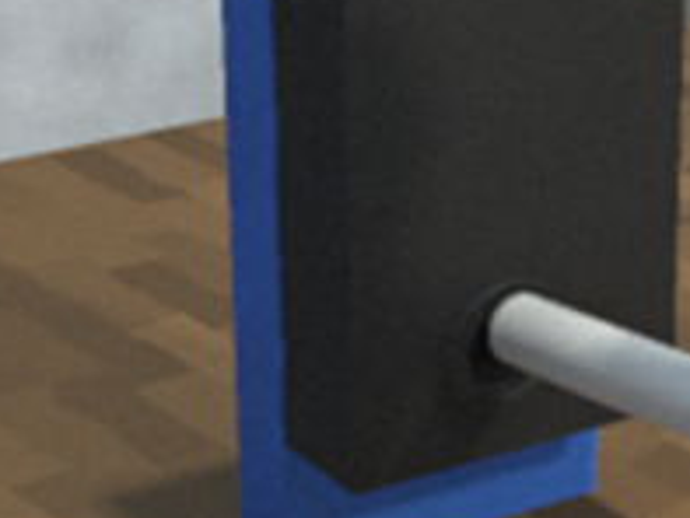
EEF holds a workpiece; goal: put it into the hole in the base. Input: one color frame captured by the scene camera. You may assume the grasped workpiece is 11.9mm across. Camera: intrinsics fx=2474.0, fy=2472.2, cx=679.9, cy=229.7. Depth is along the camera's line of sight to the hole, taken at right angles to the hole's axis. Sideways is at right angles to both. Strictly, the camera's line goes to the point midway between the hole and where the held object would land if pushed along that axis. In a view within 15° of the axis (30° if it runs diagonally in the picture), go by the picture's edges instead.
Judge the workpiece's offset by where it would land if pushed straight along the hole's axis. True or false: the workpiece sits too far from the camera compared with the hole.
False
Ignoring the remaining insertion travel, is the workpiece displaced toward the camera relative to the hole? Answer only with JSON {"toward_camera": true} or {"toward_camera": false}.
{"toward_camera": true}
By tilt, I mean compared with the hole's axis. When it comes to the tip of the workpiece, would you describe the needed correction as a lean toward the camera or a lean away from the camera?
Toward
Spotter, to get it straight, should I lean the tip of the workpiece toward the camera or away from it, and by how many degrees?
Toward the camera, 3°
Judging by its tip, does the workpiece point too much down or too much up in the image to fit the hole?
down
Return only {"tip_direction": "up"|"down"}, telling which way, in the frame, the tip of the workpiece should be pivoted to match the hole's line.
{"tip_direction": "up"}
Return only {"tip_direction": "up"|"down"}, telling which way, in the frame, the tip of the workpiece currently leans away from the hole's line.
{"tip_direction": "down"}
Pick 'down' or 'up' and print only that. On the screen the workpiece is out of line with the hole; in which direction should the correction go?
down
